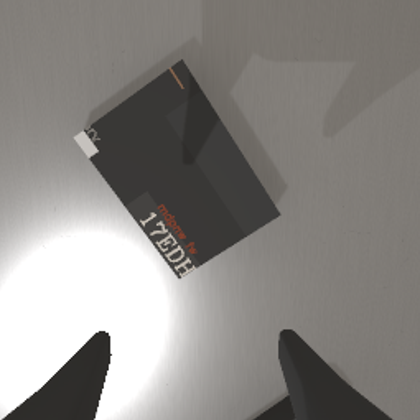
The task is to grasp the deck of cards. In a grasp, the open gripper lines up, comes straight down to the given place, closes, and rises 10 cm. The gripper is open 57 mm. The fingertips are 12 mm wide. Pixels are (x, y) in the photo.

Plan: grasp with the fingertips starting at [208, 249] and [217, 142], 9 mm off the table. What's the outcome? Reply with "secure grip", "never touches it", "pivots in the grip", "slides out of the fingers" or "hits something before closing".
hits something before closing
